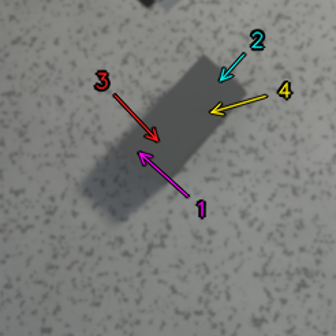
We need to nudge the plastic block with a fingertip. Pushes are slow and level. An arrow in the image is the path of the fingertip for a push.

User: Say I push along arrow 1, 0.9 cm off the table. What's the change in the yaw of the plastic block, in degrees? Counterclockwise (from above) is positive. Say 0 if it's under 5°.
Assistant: -32
